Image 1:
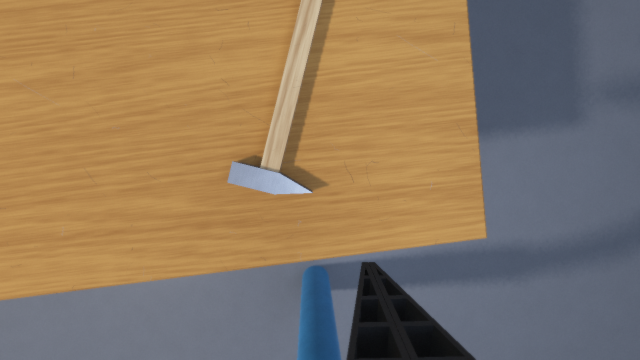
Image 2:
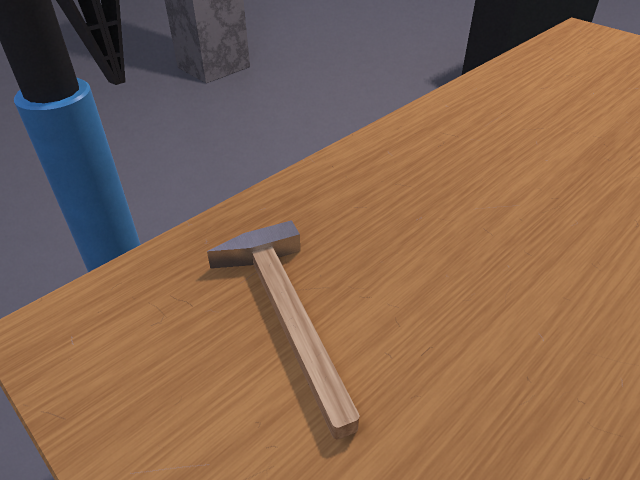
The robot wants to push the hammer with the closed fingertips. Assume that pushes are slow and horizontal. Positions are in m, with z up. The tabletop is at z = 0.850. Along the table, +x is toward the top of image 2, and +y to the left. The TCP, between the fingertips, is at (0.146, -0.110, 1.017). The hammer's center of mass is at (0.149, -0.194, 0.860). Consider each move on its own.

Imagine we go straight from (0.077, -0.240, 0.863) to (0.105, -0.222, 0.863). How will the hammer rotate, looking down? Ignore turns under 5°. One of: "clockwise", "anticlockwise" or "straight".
straight

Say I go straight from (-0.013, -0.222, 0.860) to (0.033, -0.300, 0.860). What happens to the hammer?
It slides, and turns counterclockwise by about 25° (seen from above).

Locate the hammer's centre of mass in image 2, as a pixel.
(266, 254)

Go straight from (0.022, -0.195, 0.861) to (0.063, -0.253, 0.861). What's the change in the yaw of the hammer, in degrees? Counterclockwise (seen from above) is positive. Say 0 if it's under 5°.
19

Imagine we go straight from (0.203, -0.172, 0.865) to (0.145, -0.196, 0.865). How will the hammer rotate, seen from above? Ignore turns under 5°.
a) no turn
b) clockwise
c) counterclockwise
a

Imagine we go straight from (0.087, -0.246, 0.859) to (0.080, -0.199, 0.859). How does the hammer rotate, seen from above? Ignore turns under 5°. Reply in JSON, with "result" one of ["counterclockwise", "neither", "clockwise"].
{"result": "clockwise"}
